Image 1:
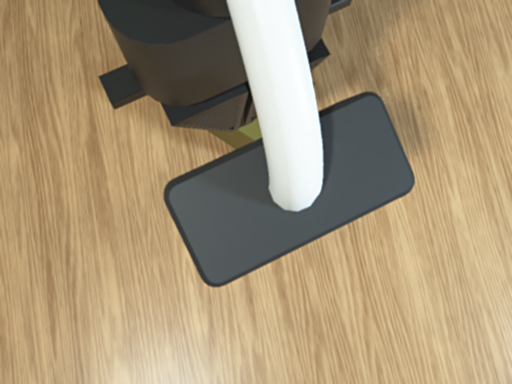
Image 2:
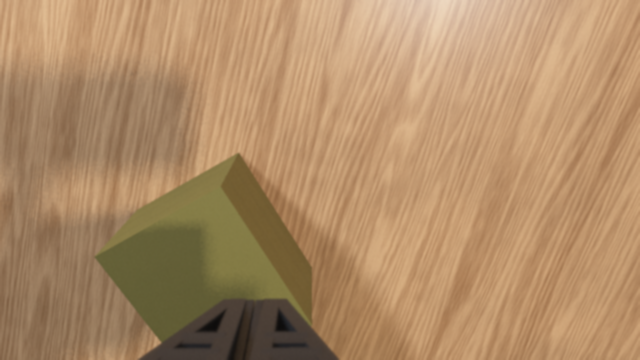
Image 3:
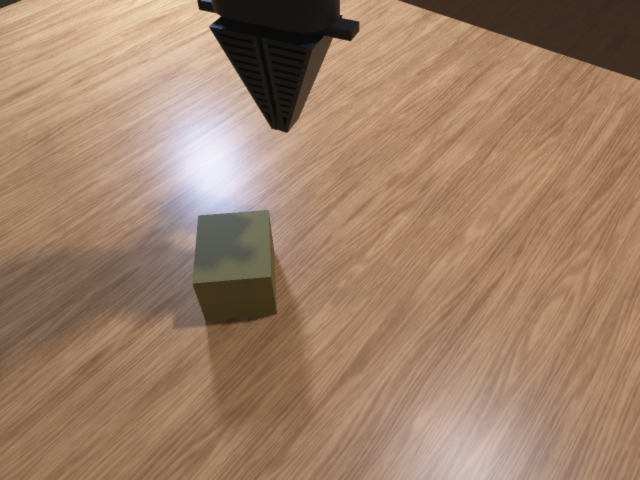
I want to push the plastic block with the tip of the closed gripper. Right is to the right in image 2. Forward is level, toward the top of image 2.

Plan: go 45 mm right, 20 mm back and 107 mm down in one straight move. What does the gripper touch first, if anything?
Nothing
